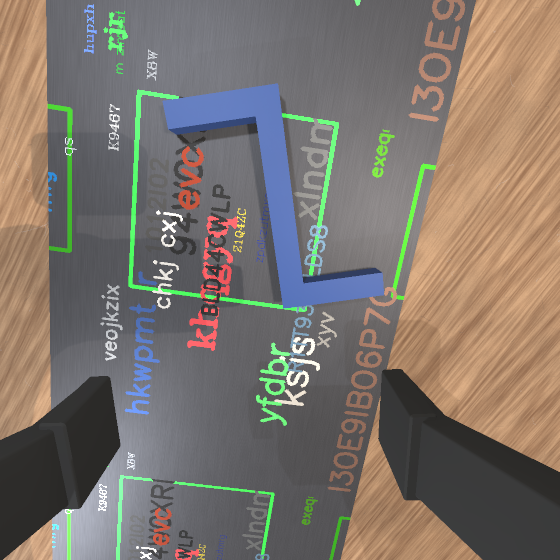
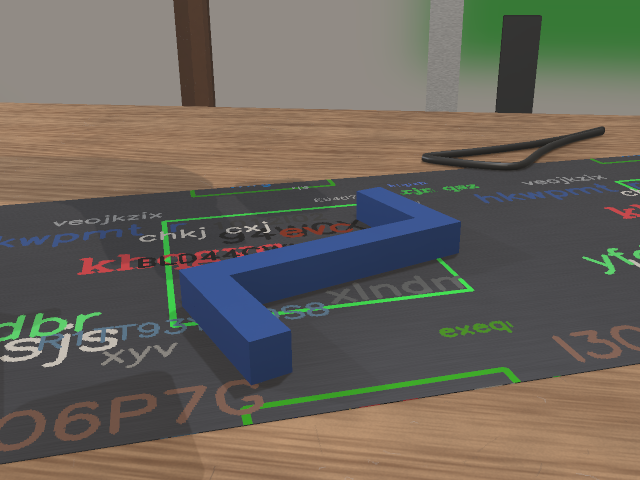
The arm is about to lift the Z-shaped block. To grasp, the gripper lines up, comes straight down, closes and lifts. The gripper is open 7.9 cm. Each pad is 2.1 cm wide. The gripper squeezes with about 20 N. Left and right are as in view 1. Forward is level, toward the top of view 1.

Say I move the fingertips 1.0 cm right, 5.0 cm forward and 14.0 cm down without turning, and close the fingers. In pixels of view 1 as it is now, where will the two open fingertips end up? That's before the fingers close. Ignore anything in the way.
[221, 218] and [337, 216]

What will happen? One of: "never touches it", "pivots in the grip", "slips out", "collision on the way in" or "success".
success

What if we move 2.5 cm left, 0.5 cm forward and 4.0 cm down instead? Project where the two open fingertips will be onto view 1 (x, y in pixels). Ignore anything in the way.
[101, 340] and [291, 336]
